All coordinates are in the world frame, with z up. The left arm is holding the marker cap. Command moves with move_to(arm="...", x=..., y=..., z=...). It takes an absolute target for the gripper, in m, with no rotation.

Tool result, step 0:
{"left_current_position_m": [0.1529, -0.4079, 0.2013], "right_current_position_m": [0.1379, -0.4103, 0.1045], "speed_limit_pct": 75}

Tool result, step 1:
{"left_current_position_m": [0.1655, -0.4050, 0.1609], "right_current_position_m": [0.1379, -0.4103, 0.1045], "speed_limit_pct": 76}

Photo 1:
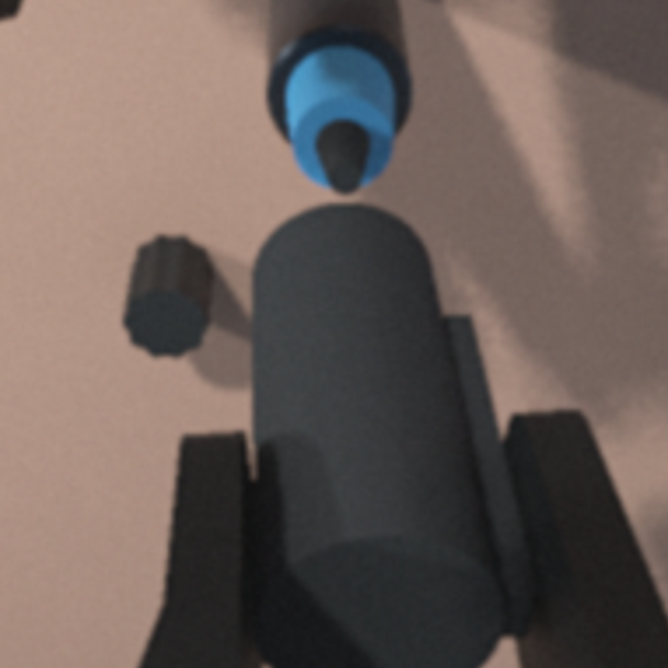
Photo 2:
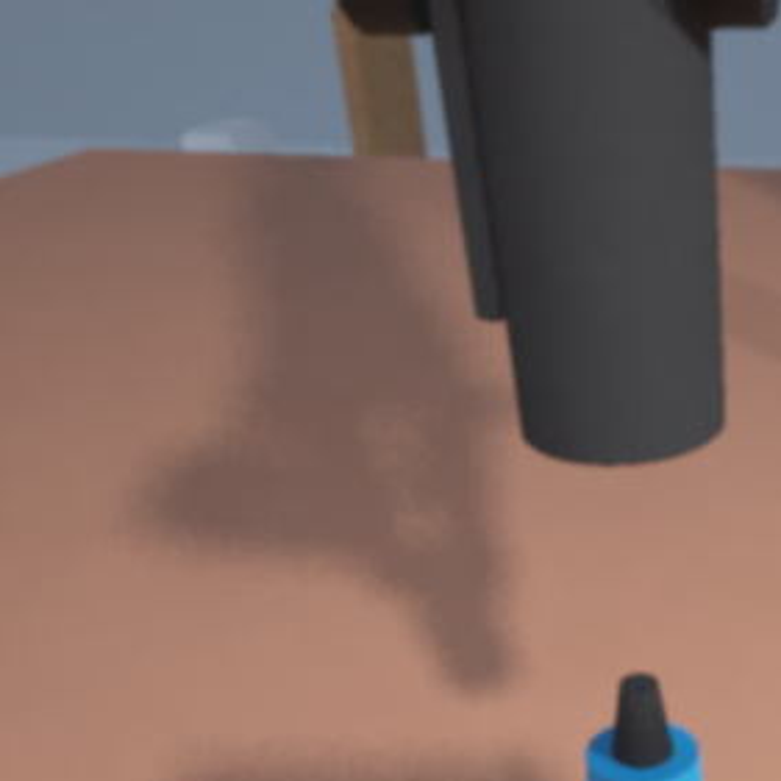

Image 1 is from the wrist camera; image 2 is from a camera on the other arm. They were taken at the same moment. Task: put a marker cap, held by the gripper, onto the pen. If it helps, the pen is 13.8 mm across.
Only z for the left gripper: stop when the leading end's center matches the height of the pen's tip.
move_to(arm="left", x=0.1655, y=-0.4050, z=0.1321)
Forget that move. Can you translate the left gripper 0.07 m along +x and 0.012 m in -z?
move_to(arm="left", x=0.2355, y=-0.4050, z=0.1489)
